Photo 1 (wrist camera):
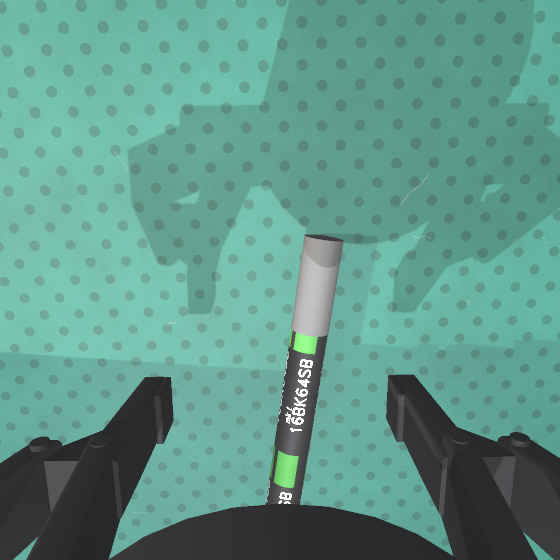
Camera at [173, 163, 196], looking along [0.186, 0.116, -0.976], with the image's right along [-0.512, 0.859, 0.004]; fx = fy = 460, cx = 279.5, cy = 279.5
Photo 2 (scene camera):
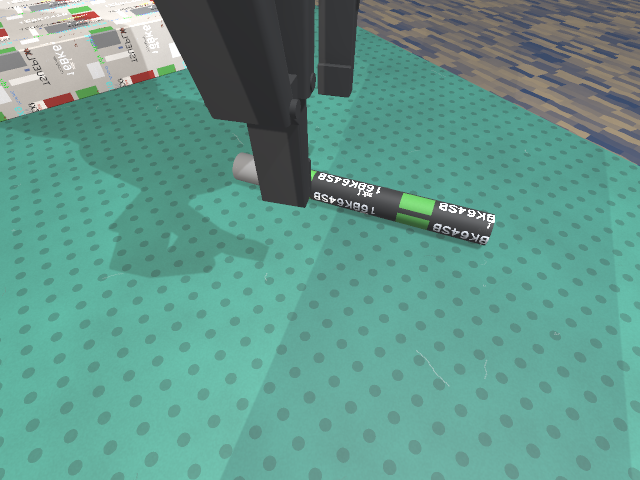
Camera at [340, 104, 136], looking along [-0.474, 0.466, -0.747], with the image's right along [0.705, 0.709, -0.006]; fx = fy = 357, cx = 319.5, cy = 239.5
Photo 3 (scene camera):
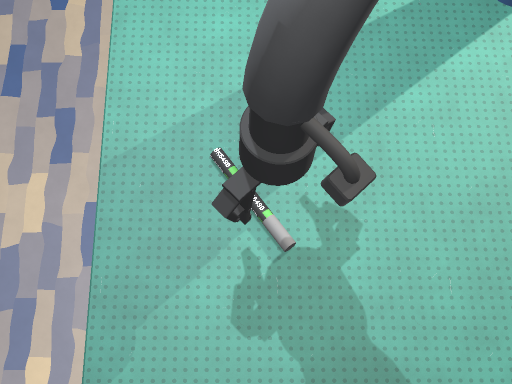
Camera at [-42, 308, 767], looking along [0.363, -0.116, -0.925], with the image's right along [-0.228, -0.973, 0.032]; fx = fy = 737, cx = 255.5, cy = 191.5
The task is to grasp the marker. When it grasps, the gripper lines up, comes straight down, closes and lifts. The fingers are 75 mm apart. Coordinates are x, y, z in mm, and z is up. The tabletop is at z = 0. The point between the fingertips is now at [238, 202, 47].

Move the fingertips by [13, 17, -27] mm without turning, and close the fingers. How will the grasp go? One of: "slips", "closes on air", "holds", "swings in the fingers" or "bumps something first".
closes on air
